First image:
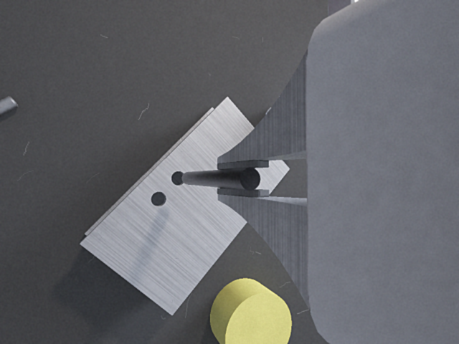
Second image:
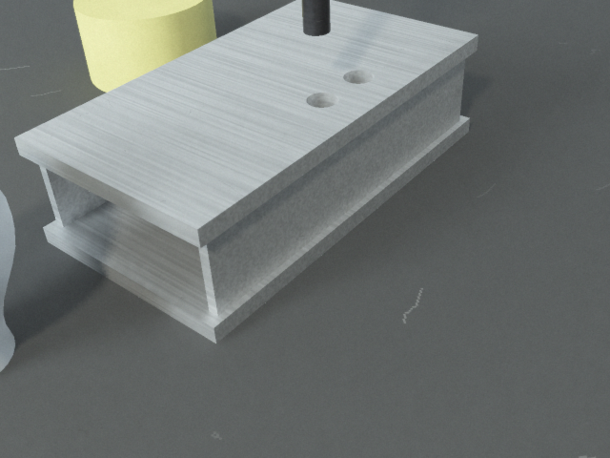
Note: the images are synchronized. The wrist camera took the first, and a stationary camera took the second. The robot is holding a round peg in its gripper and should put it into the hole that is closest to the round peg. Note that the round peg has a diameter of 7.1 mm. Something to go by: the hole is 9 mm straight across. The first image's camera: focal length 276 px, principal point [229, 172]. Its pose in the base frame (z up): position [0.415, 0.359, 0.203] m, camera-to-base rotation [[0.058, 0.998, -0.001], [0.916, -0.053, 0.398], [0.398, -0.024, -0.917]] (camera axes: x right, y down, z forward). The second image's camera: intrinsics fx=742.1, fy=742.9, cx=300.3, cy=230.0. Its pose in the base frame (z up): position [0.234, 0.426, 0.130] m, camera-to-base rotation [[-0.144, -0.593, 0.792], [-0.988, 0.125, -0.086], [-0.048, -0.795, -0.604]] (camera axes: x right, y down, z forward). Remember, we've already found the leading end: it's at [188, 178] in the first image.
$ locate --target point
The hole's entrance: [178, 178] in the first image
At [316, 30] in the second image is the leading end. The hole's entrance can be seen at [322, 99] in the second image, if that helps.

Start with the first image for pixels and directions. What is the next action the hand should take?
Shift the round peg 0.8 mm left. Then guide it straight in.
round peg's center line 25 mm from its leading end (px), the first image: [202, 178]
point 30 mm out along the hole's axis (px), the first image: [191, 178]
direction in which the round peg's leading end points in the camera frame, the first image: [-0.40, 0.02, 0.92]
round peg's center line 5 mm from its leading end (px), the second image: [316, 11]
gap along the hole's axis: 19.9 mm
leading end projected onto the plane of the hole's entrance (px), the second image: [319, 100]
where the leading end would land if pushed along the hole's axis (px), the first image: [179, 178]
